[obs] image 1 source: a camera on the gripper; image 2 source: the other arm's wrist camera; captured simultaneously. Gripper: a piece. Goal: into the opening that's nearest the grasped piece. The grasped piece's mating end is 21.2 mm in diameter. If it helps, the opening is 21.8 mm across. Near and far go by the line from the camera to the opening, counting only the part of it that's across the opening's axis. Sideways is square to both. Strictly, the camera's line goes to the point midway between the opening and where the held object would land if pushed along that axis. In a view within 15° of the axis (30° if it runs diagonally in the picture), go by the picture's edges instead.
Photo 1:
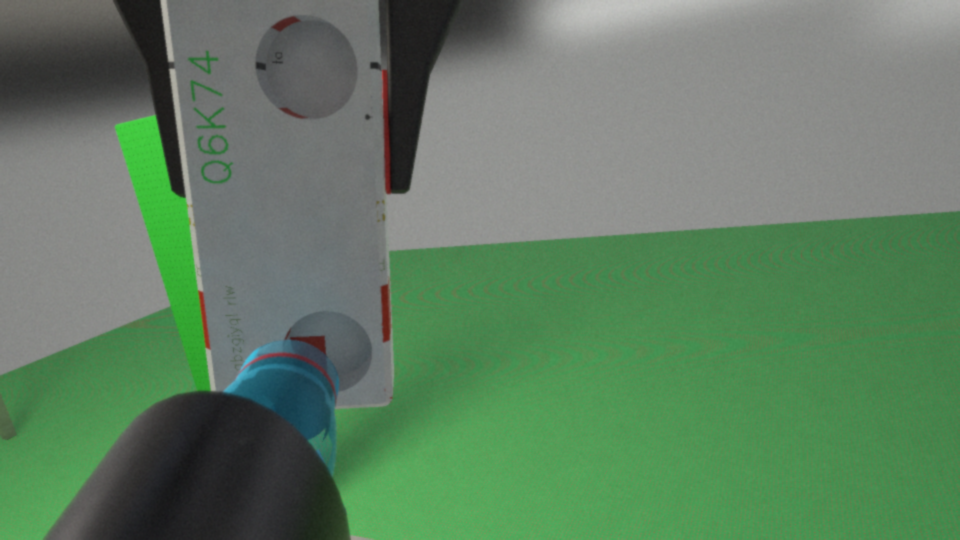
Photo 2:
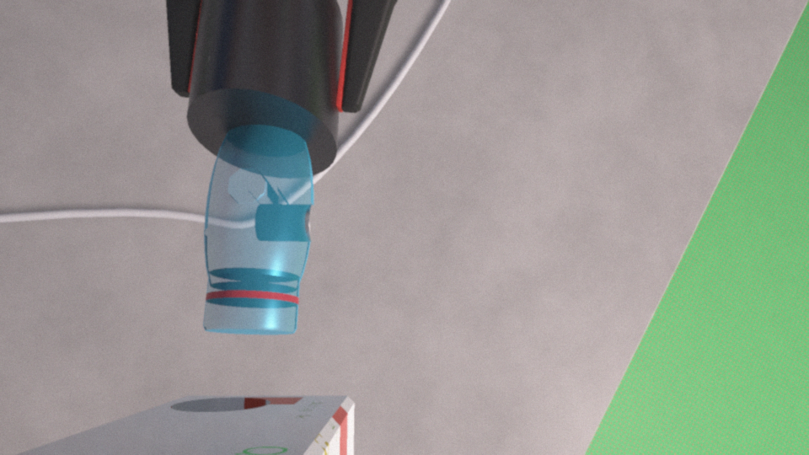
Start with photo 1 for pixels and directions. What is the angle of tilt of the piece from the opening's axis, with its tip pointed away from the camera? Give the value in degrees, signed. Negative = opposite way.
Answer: -5

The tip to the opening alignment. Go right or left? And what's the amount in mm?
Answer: right, 5.6 mm

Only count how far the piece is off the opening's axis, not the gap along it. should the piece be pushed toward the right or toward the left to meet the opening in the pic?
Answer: toward the right
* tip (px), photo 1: (290,381)
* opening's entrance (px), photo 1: (327,352)
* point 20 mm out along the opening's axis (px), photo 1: (315,389)
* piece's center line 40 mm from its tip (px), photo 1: (243,509)
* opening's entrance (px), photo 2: (221,404)
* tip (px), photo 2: (250,332)
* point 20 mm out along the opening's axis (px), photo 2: (227,316)
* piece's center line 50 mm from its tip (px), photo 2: (267,135)
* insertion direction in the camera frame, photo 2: [0.00, 0.98, -0.17]
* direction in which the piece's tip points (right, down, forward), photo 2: [-0.01, 0.97, -0.26]
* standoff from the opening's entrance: 16.3 mm
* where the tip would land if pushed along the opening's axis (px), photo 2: (246,404)
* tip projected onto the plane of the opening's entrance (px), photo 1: (303,352)
